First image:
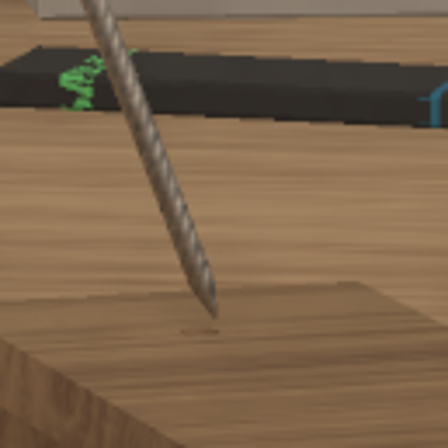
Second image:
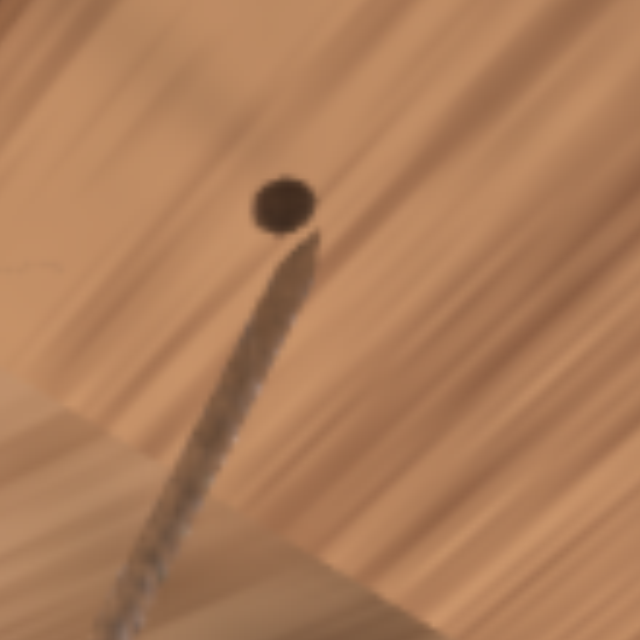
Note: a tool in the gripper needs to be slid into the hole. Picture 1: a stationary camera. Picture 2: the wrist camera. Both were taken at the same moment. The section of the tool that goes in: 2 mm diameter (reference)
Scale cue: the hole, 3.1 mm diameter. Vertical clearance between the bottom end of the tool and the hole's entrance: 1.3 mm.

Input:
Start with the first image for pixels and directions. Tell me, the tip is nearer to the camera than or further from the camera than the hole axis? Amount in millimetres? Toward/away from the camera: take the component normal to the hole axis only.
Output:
1.4 mm nearer
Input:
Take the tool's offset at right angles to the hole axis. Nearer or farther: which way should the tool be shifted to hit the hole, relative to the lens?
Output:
Farther
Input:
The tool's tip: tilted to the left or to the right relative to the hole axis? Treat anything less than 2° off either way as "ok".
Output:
right
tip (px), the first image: [215, 318]
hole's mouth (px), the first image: [200, 332]
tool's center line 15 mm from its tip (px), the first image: [146, 136]
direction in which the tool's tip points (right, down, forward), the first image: [0.35, 0.92, 0.17]
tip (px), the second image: [317, 231]
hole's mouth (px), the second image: [283, 206]
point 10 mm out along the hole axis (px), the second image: [273, 330]
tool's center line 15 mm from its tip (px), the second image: [200, 461]
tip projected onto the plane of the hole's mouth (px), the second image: [318, 215]
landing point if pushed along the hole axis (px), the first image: [215, 335]
